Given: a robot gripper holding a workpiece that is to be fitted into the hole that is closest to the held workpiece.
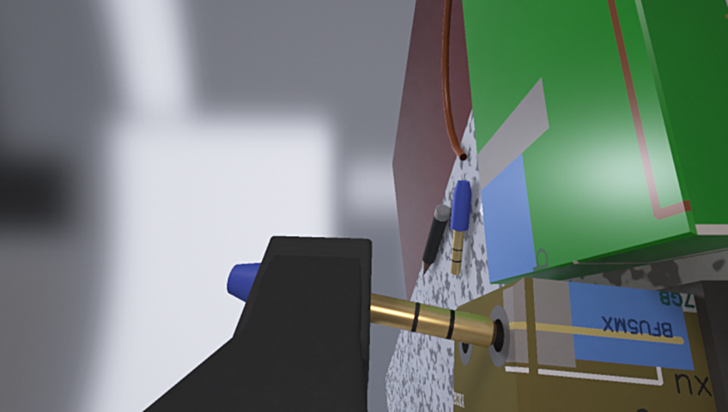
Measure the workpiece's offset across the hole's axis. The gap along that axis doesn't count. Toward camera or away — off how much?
1.2 mm away from the camera.

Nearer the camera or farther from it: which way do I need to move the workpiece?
Nearer the camera.

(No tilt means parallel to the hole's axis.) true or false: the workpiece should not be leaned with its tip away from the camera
false

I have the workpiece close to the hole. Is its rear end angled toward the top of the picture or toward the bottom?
Top

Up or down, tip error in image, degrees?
Down 6°

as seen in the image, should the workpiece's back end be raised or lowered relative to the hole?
it should be lowered.
